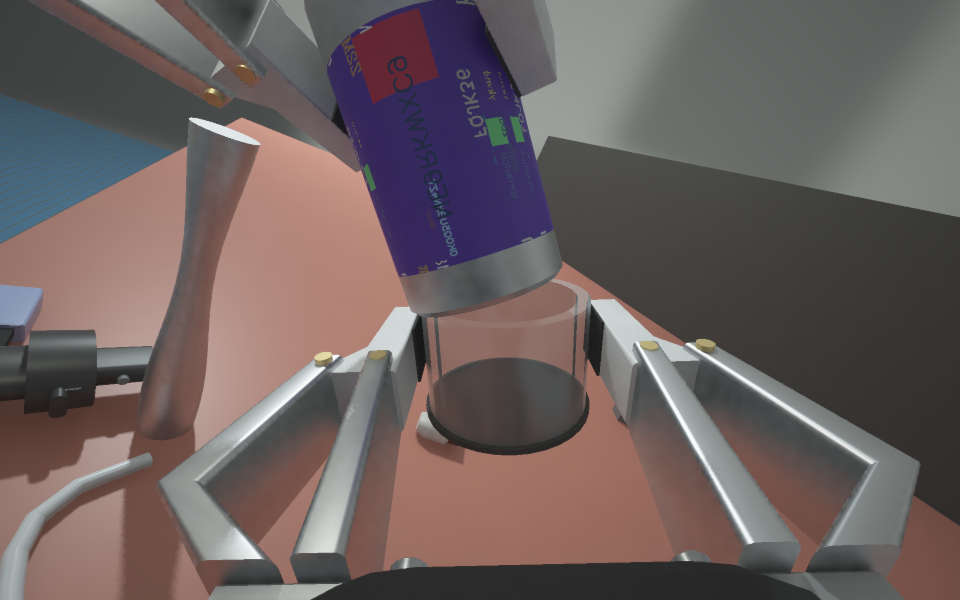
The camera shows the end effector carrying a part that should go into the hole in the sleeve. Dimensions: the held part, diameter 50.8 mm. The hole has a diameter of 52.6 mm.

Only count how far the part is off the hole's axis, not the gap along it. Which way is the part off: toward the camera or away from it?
Toward the camera, 14.1 mm.
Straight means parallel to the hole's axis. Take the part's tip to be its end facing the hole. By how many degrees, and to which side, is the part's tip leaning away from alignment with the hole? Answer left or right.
15 degrees, right
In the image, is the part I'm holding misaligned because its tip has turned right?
Yes
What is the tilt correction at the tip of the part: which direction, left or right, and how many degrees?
Left, 15°
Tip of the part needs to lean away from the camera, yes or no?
Yes
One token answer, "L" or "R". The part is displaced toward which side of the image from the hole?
L
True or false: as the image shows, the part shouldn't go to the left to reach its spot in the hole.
True
